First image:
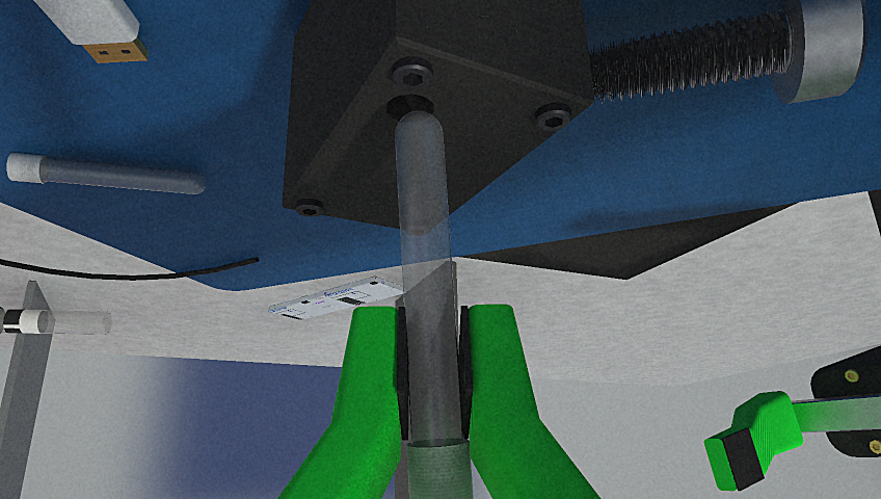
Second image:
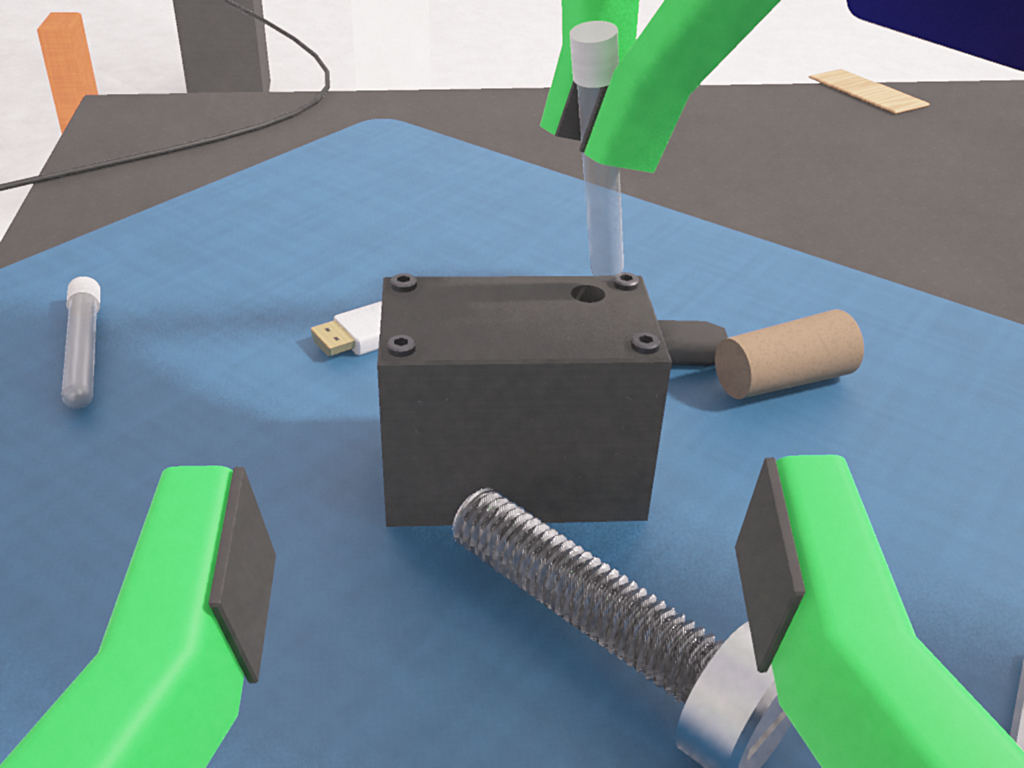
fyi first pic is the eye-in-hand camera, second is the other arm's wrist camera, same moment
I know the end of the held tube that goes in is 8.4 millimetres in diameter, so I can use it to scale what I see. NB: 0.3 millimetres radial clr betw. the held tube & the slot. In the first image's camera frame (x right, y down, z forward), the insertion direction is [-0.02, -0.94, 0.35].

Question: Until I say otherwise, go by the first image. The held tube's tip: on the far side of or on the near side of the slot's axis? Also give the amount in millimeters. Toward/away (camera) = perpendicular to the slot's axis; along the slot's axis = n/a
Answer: 5 mm to the near side

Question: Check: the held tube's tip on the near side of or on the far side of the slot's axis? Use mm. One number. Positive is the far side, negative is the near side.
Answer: -5

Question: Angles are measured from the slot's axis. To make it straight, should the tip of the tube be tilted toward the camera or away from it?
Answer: The tip should be tilted 11° away from the camera.

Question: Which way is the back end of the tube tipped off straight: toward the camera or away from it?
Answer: The back end is tipped away from the camera.

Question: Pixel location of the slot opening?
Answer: (410, 108)

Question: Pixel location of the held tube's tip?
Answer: (417, 113)

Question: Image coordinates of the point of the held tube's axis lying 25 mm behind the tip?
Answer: (426, 253)

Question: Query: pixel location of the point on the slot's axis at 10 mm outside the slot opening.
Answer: (410, 156)

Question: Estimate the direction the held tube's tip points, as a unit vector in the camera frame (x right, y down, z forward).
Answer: [-0.06, -0.98, 0.16]

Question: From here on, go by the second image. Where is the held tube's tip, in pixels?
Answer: (607, 278)

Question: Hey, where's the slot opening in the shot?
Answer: (588, 293)

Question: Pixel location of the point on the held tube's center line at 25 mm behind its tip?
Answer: (602, 195)

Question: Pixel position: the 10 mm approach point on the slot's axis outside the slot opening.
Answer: (591, 259)

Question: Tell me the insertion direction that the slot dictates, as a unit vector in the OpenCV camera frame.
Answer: [-0.03, 0.81, 0.58]

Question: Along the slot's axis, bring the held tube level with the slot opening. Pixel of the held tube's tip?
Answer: (606, 291)

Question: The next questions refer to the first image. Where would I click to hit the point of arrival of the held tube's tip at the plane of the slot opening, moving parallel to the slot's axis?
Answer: (417, 93)
